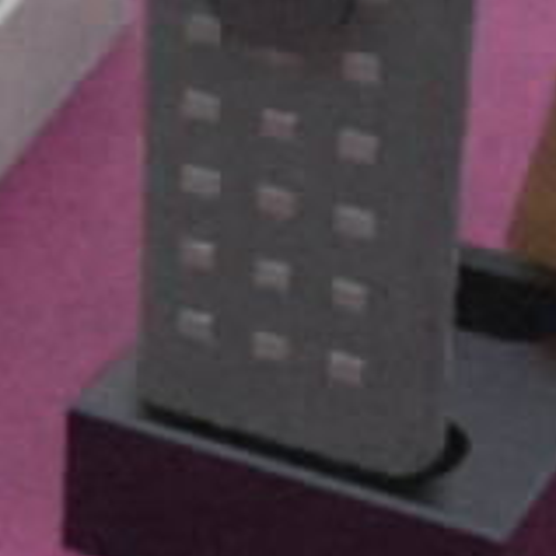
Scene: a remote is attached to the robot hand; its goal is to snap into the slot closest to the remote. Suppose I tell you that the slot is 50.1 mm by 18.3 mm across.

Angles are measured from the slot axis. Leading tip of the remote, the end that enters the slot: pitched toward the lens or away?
Away
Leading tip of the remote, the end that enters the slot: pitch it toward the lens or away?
Toward the lens
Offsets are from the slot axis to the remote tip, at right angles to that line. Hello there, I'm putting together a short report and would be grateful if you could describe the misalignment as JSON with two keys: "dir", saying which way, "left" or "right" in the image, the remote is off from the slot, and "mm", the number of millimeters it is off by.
{"dir": "left", "mm": 1.7}
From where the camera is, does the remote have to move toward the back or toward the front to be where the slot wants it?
back
